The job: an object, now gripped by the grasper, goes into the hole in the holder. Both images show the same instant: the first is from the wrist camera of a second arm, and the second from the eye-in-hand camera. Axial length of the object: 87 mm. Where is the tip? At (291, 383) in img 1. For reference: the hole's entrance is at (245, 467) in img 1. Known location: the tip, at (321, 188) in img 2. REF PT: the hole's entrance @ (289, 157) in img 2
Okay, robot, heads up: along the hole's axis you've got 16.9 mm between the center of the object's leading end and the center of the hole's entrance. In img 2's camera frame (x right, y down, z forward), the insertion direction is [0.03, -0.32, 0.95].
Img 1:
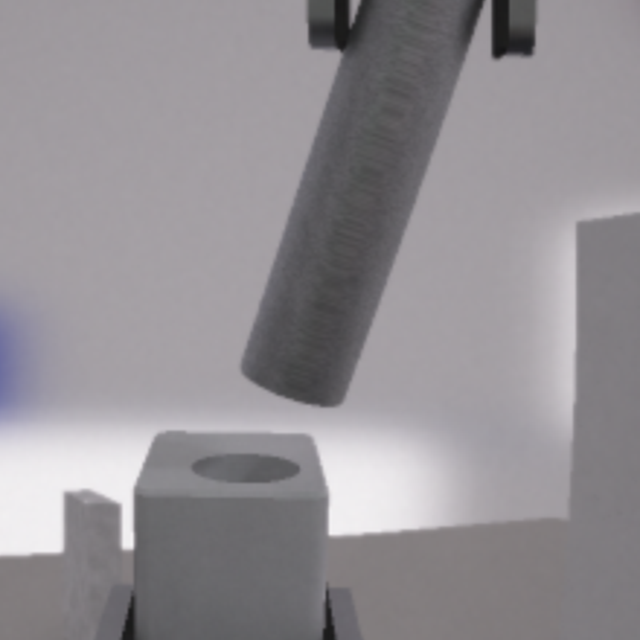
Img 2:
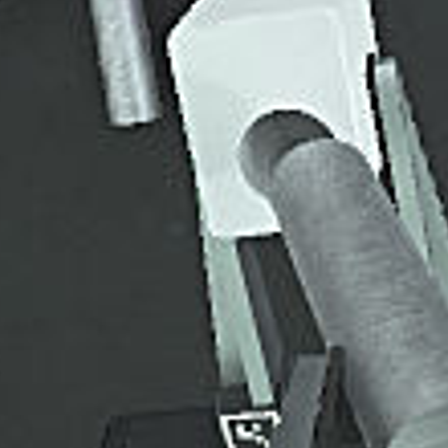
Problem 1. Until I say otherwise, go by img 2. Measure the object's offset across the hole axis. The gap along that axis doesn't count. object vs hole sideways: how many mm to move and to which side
8 mm, left
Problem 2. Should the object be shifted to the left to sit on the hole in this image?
Yes
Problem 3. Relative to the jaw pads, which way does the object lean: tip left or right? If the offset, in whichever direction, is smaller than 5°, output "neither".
Left
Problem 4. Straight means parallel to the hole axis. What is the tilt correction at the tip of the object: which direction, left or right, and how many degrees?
Right, 18°
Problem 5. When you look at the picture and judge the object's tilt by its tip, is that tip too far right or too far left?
The tip is too far left.
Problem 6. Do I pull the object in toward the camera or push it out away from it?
Push it out away from the camera, 3 mm.
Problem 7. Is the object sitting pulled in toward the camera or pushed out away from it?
Pulled in toward the camera, 3 mm.
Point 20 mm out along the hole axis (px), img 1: (247, 364)
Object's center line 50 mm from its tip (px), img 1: (379, 126)
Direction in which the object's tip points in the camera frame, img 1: [-0.30, 0.89, 0.35]
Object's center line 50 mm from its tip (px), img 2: (386, 323)
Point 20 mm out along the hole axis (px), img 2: (276, 194)
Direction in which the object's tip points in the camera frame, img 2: [-0.27, -0.39, 0.88]
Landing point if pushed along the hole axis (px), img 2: (330, 157)
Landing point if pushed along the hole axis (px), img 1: (289, 469)
